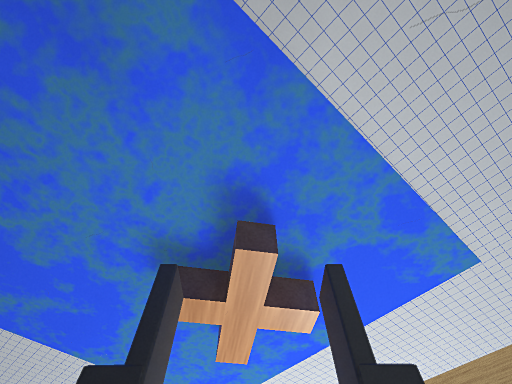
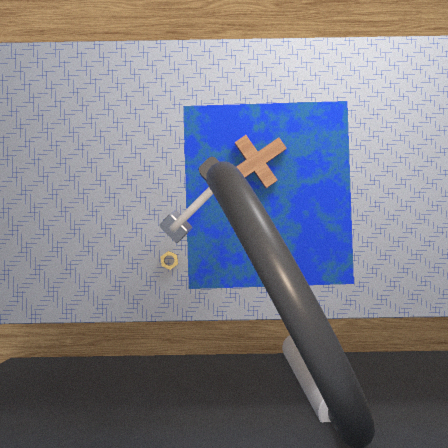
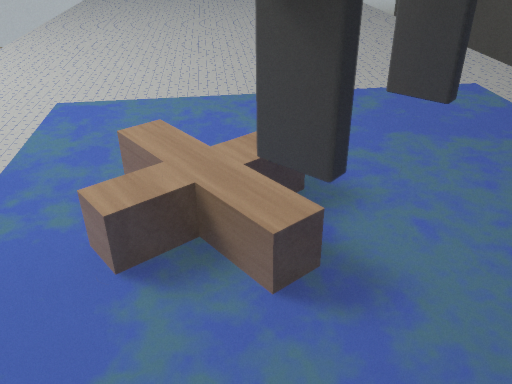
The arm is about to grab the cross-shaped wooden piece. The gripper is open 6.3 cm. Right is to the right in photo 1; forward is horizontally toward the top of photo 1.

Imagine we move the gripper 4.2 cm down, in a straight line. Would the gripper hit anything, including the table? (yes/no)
no

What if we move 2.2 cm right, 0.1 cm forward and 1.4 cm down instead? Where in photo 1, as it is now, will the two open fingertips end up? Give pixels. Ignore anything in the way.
[231, 258] and [361, 258]

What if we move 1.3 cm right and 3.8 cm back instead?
[215, 332] and [337, 332]
